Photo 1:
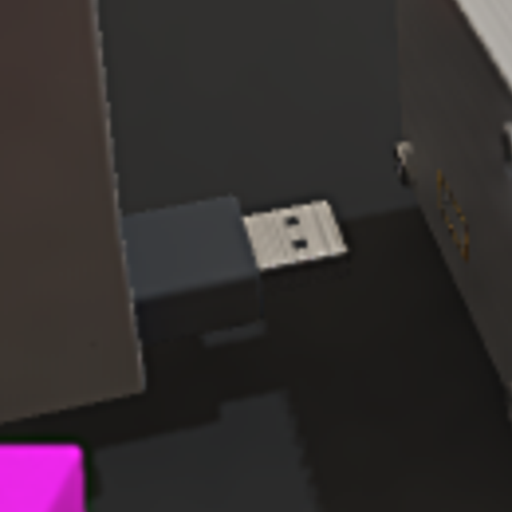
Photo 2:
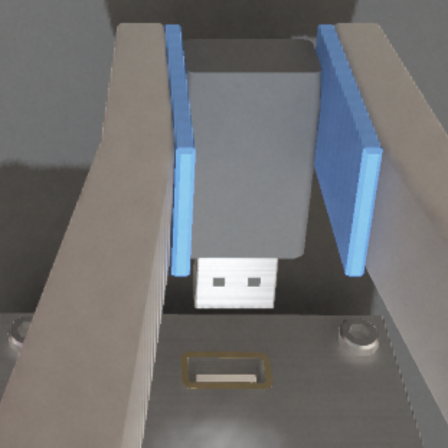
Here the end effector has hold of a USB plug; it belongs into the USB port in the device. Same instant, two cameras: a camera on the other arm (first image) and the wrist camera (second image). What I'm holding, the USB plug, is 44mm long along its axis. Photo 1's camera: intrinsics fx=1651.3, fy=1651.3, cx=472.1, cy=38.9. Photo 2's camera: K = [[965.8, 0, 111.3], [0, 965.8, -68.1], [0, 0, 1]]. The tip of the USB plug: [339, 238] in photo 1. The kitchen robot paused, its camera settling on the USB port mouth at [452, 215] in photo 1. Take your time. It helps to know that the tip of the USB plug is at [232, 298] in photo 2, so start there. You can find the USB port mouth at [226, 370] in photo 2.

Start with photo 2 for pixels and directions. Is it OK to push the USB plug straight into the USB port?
Yes. It's lined up and straight, so guide it straight in.

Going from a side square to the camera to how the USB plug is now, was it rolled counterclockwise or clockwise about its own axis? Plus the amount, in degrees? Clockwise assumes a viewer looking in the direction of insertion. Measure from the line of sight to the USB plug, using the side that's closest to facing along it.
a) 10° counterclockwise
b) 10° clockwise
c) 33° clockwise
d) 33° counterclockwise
a
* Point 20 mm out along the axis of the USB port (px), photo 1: [308, 243]
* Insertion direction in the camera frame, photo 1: [0.96, -0.16, 0.24]
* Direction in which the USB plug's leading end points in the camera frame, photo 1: [0.96, -0.17, 0.24]
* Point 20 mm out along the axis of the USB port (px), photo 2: [234, 278]
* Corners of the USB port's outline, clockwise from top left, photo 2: [186, 357], [262, 357], [266, 383], [189, 382]
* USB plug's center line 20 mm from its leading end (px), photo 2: [240, 197]
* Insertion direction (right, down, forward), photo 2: [-0.01, 0.90, 0.44]
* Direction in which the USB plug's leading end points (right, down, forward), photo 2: [0.00, 0.90, 0.44]
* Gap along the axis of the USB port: 16 mm
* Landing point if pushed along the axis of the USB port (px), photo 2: [226, 369]
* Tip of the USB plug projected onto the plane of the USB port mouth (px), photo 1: [452, 215]
